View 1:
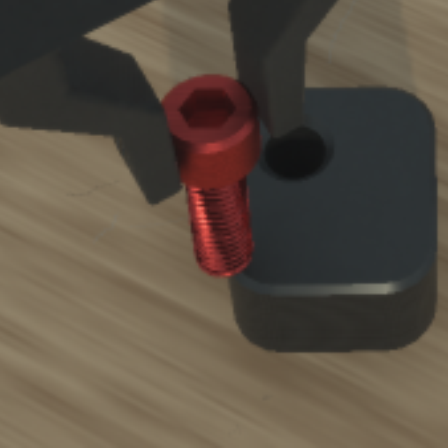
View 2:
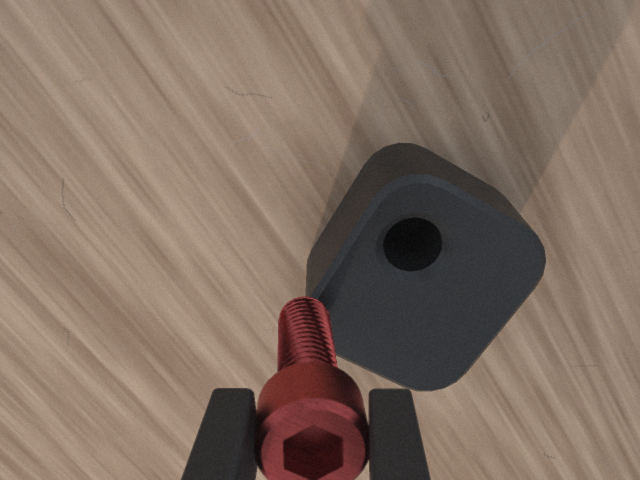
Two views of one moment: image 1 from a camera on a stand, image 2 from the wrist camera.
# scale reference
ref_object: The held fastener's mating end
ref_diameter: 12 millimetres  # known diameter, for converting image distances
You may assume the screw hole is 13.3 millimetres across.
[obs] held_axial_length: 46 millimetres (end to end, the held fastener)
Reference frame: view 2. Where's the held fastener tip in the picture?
(304, 318)
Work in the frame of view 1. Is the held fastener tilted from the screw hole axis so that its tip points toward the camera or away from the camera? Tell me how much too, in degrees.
Toward, 5°
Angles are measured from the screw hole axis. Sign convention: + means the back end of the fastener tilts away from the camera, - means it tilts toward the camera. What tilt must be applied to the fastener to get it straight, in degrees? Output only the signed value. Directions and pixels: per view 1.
-5
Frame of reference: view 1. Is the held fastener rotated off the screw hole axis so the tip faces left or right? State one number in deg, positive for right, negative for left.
-1
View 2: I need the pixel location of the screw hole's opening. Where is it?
(414, 248)
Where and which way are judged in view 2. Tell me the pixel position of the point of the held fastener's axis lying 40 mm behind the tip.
(311, 429)
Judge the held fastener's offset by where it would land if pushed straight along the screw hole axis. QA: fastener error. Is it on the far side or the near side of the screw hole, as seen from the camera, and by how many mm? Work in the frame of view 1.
Near side, 23.9 mm
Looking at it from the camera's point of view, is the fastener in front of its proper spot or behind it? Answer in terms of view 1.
front
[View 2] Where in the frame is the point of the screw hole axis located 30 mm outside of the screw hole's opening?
(439, 321)
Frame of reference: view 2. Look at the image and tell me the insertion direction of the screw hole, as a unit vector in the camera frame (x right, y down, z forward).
[0.00, -0.41, 0.91]
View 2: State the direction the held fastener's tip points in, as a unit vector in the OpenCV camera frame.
[-0.06, -0.33, 0.94]
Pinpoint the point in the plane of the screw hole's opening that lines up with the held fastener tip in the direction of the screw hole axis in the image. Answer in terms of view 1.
(225, 259)
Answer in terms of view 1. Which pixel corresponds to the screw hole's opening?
(294, 146)
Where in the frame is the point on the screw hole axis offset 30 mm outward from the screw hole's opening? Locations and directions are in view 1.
(286, 66)
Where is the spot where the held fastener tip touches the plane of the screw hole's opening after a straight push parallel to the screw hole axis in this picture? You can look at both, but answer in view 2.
(304, 313)
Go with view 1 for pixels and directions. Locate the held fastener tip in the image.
(224, 253)
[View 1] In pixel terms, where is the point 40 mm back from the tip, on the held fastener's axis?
(209, 129)
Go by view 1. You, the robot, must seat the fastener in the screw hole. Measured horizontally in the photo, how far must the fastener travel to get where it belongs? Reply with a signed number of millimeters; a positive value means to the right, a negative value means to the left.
+17.2 mm
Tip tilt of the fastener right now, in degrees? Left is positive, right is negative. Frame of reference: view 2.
+4°
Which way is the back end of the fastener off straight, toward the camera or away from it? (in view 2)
Toward the camera, by 4°.
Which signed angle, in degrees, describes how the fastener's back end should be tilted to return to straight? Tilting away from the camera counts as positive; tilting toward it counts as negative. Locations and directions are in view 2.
+4°
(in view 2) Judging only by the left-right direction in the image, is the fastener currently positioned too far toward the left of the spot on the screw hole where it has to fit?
Yes
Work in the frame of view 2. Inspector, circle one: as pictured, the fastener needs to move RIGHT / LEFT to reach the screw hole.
Right
